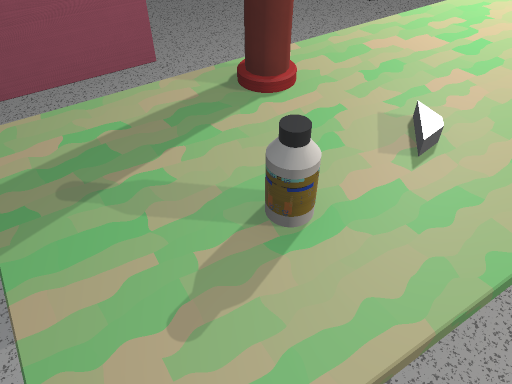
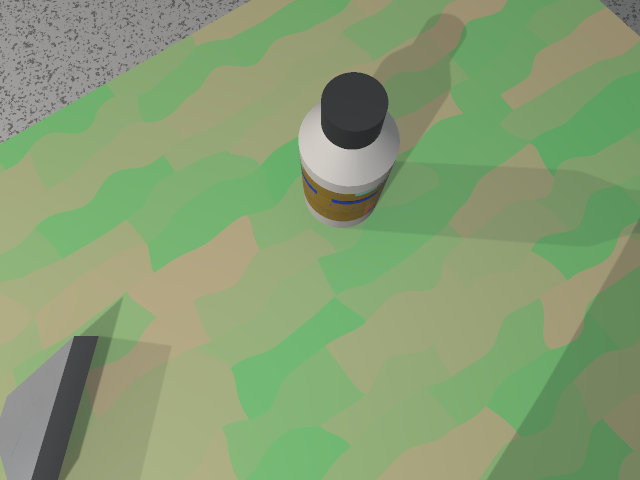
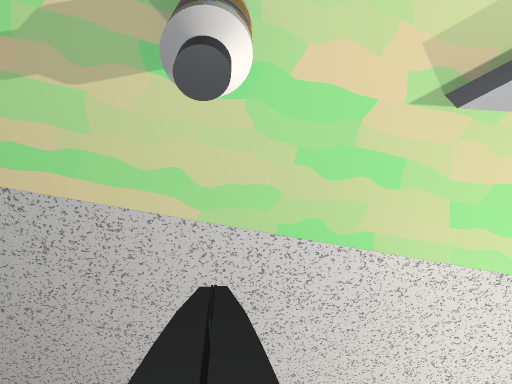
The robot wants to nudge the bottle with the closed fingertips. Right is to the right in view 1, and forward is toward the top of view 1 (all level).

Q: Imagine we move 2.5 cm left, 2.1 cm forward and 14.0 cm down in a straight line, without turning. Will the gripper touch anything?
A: Yes
